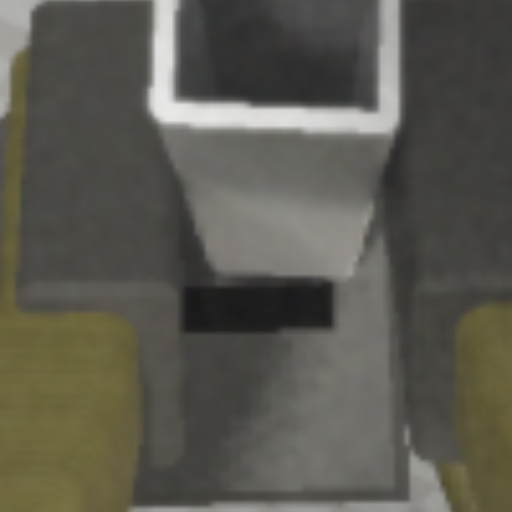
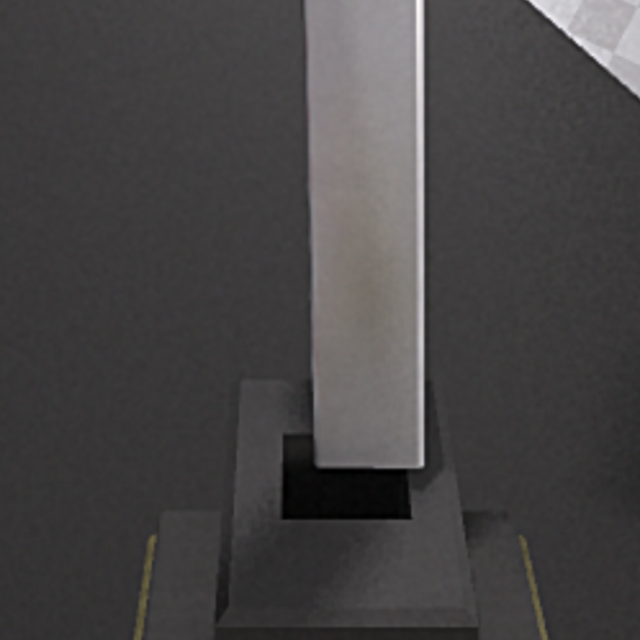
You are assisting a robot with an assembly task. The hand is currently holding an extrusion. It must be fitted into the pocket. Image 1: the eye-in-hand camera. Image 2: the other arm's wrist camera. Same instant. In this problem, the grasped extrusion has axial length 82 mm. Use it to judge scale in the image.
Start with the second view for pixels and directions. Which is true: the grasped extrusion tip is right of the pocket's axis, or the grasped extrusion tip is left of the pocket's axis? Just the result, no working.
right
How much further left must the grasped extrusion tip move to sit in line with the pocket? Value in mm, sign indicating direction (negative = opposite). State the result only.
2.3
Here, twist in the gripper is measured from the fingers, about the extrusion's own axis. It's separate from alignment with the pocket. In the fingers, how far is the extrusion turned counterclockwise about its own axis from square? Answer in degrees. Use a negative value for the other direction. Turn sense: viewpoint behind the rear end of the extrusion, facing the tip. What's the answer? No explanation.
-4
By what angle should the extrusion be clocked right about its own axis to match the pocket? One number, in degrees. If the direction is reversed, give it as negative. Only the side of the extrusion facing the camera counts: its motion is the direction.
4
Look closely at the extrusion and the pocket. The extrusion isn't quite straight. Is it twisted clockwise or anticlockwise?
clockwise
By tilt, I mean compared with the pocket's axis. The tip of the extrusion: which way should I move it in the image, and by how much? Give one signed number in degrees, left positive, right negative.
2°
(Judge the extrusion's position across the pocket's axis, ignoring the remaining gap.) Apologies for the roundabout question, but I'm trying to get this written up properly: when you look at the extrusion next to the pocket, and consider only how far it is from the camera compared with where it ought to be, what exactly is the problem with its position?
It's too far from the camera
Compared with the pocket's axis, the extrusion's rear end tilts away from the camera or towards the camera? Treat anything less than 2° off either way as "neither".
away
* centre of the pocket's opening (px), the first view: (248, 243)
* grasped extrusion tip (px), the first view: (283, 199)
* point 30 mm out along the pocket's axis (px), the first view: (259, 316)
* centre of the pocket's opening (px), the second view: (344, 474)
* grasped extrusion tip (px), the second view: (370, 441)
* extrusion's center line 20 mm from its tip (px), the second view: (367, 243)
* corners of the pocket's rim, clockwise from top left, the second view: (282, 433), (403, 433), (412, 519), (281, 519)
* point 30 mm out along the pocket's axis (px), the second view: (351, 197)
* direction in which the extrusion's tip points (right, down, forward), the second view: [0.03, 0.95, 0.30]
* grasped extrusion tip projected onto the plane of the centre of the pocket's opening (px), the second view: (369, 452)
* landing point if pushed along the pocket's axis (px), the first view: (282, 196)
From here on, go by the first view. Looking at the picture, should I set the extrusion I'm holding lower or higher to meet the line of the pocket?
lower
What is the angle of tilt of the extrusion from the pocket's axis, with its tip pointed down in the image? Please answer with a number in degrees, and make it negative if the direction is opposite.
12
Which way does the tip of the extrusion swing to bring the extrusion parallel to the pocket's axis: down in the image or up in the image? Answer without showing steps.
up
